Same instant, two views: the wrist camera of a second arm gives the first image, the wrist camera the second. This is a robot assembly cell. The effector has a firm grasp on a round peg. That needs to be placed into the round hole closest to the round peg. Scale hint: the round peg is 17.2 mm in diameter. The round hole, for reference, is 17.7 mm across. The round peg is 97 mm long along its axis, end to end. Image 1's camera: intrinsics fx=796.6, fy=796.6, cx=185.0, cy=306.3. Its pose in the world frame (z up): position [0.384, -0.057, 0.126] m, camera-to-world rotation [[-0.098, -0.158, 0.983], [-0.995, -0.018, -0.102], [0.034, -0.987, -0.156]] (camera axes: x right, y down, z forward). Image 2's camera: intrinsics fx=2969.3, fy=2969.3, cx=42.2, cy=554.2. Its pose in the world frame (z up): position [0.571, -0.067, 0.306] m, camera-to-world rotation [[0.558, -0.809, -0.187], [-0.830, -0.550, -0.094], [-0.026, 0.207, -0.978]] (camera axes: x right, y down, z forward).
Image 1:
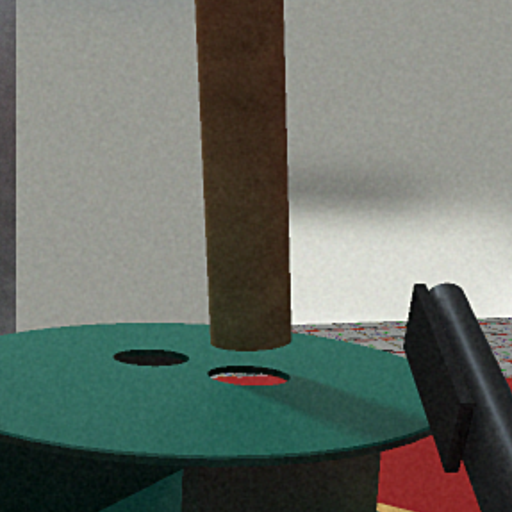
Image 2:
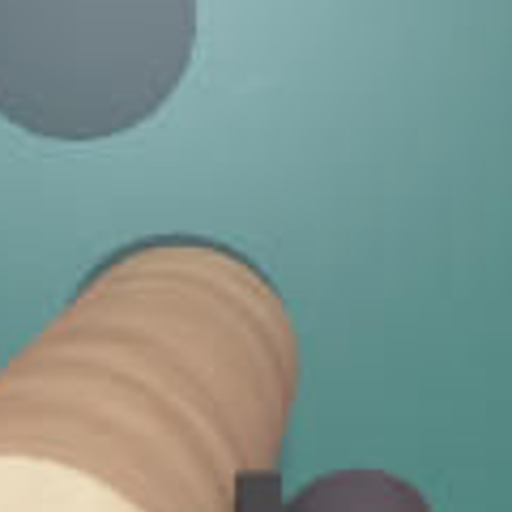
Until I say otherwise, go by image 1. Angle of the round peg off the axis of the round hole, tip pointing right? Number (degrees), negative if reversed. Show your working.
Tip at [251, 340]
50 mm back along its center line: [242, 97]
If it were straight, that would be at [262, 98]
The difference has a component of 20.0 px left
At about 4.99 px/mm, that's 20.0 / 4.99 = 4.0 mm
Its rear end leans asin(4.0 / 50) = 5° that way, so its tip points right
=> 5
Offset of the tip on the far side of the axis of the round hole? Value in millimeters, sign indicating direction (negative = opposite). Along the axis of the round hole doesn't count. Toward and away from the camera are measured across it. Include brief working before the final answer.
Tip at [251, 340], round hole at [248, 375]
Gap along the axis ≈ 7.4 mm
Pushed straight in, it lands at [249, 374]
Its miss has a component of 0.2 px to the far side
Scale that way ≈ 1.11 px/mm
Offset = 0.2 / 1.11 = 0.2 mm
=> 0.2
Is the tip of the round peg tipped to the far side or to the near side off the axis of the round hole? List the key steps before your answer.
If it were straight, the round peg would be seen about 79° from end-on
It's seen about 76° from end-on
Its rear end leans 79 - 76 = 3° to the near side, so its tip points to the far side
=> Far side
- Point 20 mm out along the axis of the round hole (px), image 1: [253, 282]
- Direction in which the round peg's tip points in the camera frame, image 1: [0.05, 0.98, 0.20]
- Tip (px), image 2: [179, 365]
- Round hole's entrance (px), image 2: [175, 351]
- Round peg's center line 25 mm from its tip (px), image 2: [150, 414]
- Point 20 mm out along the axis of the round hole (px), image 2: [180, 392]
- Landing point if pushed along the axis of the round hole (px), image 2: [177, 351]
